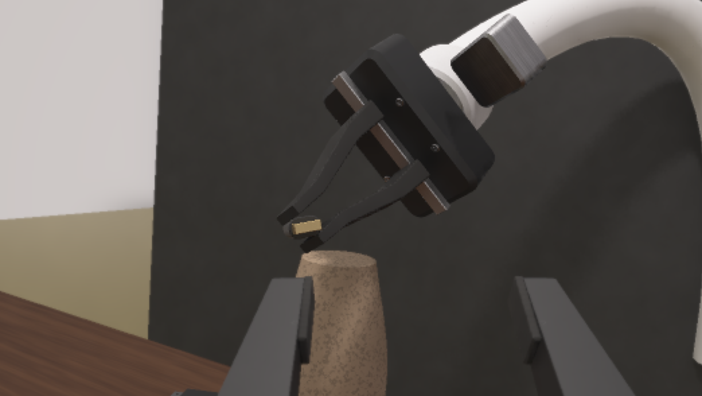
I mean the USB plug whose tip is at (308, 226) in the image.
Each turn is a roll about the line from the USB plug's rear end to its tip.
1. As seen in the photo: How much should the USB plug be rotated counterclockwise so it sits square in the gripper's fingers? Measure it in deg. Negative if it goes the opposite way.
29.6

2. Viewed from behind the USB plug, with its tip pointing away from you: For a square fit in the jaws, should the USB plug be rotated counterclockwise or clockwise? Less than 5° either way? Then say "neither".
clockwise

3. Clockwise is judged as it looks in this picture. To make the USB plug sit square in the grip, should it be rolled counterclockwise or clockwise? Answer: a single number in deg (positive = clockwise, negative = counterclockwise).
-29.6

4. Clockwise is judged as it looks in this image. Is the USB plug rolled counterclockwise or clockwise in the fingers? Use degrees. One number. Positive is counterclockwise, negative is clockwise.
-29.6
